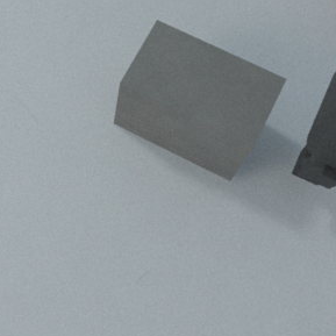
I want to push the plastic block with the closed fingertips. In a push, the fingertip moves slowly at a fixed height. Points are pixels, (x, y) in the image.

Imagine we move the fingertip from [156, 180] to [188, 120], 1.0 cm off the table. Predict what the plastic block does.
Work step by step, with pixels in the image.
In the image, it goes mostly up.
The center of mass is at [194, 102]. Projected to the push's height, it's at [189, 116].
The push's line passes through the center of mass.
Pushing up, through the center of mass, slides it with almost no turn.
Answer: It slides along with almost no turn.
